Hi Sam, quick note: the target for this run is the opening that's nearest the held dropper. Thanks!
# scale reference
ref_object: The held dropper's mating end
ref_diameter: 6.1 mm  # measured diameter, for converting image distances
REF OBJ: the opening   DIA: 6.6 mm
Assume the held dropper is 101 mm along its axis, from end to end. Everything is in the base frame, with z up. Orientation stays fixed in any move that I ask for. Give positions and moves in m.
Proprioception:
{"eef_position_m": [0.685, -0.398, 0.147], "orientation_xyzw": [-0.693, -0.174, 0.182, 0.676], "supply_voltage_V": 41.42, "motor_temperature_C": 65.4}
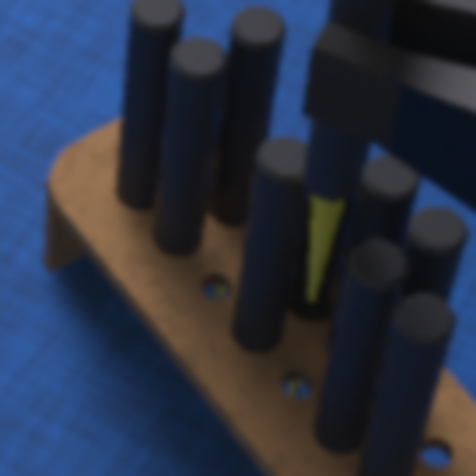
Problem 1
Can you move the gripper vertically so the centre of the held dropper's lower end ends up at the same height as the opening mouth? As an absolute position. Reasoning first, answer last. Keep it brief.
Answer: Now at [0.685, -0.398, 0.147]
Move by [0.000, 0.000, -0.031]
x: 0.685 + 0.000 = 0.685
y: -0.398 + 0.000 = -0.398
z: 0.147 - 0.031 = 0.116
Answer: [0.685, -0.398, 0.116]
